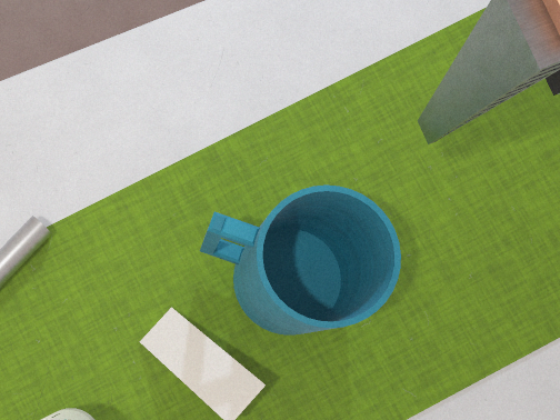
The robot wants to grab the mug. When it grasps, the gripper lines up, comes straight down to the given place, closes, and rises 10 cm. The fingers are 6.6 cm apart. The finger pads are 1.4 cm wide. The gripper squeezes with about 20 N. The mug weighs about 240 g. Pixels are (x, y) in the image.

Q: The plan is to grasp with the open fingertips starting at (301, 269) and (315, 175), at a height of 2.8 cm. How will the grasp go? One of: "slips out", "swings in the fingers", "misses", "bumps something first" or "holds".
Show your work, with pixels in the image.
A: Way in: clear.
The fingers overlap it by 7.1 cm from their tips.
Width at the pads: 0.4 cm
Once gripped, the pads press on it about 5° from head-on.
Weight: about 240 g
Center of mass: (294, 267), 3.8 cm horizontally from the middle of where it's gripped
The pads can hold that.
Answer: holds
